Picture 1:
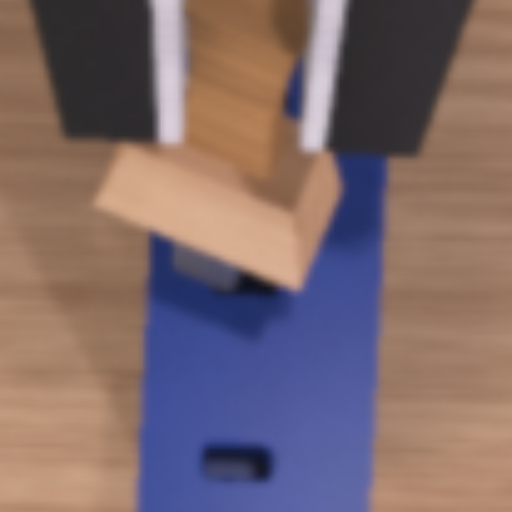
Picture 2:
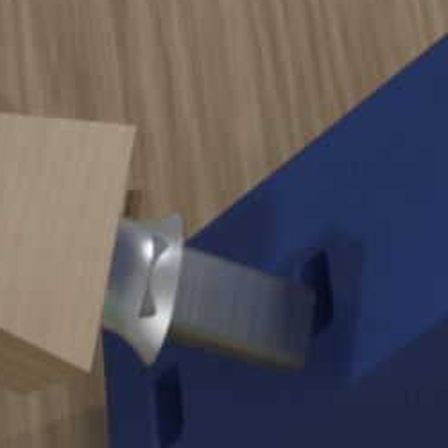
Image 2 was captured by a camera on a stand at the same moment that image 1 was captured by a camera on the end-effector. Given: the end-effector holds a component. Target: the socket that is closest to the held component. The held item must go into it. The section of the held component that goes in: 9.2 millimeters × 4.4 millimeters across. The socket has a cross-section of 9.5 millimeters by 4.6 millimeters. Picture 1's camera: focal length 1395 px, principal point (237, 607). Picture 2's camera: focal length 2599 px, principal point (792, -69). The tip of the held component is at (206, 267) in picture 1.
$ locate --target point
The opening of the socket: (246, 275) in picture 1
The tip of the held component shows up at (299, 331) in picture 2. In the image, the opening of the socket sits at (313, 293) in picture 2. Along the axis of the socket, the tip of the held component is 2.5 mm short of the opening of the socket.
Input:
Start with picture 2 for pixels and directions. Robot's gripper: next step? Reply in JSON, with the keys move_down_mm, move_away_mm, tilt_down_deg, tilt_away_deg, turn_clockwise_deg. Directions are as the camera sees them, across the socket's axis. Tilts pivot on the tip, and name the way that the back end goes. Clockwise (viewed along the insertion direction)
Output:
{"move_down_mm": -4.3, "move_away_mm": 3.3, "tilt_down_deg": 0, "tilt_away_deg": -5, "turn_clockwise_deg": -20}
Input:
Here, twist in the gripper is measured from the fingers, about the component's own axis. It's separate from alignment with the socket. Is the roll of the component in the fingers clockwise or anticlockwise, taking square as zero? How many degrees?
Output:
Clockwise, 19.5°
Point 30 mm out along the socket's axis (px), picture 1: (250, 214)
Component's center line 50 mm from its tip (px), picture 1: (232, 115)
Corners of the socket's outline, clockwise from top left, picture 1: (212, 257), (281, 260), (279, 294), (211, 290)
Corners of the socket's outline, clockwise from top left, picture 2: (295, 267), (322, 246), (332, 319), (304, 340)
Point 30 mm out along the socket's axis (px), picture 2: (82, 216)
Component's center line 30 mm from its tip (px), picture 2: (50, 251)
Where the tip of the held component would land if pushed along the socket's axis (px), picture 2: (317, 337)
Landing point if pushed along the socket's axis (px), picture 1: (207, 271)
